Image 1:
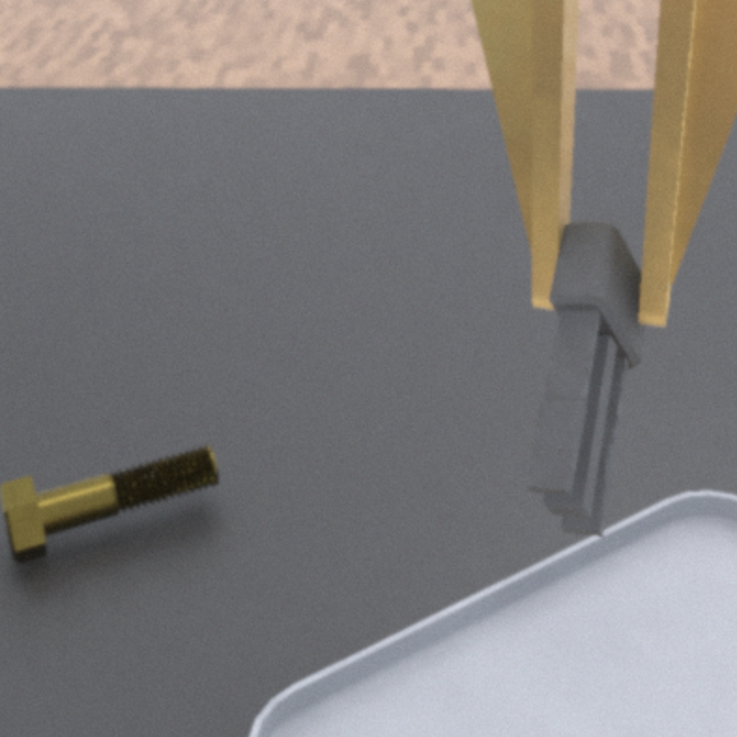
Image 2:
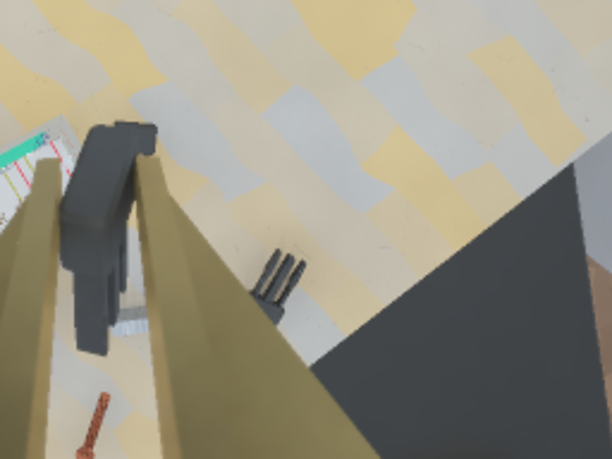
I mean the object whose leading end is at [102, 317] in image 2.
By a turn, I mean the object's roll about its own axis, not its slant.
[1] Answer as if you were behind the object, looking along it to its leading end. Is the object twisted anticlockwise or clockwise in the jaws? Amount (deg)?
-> 16 degrees clockwise
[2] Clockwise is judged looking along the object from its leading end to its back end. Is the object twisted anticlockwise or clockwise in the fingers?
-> Anticlockwise
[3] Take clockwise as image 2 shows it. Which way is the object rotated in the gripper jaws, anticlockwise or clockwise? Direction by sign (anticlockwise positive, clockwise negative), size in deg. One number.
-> -16
